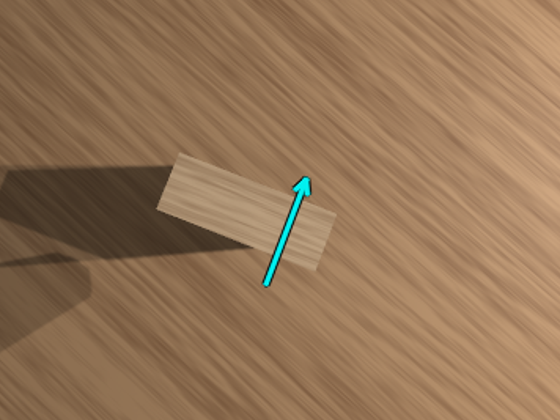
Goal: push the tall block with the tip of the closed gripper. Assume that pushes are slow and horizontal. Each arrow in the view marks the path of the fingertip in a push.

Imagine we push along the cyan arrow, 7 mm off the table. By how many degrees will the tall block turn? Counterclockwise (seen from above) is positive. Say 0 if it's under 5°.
52
